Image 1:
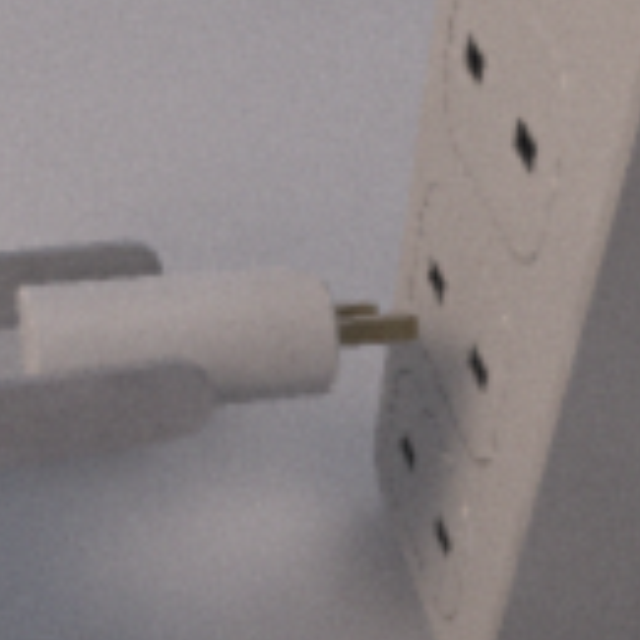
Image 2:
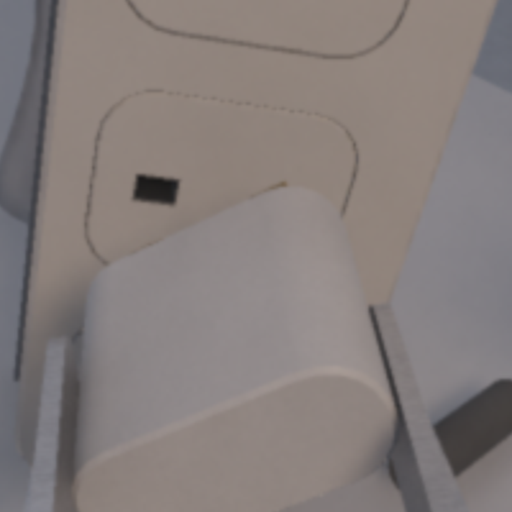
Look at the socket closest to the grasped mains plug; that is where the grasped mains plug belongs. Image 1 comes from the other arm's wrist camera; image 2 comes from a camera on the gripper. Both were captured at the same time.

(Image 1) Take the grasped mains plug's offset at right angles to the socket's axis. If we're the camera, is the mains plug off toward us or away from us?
away from us

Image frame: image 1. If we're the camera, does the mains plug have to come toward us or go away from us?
toward us

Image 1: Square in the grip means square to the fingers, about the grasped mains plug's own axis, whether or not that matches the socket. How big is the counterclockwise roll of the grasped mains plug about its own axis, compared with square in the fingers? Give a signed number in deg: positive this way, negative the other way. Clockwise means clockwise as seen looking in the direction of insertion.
21

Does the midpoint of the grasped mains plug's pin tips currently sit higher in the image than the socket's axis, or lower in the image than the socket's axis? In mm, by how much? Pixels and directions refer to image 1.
2.2 mm higher

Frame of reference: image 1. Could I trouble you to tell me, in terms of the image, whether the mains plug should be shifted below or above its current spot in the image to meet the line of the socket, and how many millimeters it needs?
Below, 2.2 mm

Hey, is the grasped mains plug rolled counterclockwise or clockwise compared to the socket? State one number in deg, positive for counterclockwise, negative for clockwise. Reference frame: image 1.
37

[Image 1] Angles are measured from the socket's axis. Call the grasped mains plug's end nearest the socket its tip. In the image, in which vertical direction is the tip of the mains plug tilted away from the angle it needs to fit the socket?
Down

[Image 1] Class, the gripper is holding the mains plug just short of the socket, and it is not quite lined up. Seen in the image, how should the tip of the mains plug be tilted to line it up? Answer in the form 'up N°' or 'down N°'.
up 2°
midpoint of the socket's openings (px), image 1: (456, 323)
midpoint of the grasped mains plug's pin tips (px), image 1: (392, 319)
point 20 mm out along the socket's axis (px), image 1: (344, 339)
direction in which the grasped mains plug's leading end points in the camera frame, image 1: [0.96, -0.10, 0.26]
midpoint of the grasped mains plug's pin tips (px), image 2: (211, 225)
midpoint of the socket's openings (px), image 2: (219, 198)
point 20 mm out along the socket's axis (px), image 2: (226, 262)
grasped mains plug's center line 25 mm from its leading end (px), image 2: (218, 309)
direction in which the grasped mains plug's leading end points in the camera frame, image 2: [-0.02, -0.62, 0.79]
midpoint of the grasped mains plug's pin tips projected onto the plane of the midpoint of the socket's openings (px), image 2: (207, 192)
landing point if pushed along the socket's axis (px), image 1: (453, 311)

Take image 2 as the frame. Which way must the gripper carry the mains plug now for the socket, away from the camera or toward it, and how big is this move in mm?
Away from the camera, 1.5 mm.

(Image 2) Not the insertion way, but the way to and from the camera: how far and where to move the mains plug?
1.5 mm farther from the camera
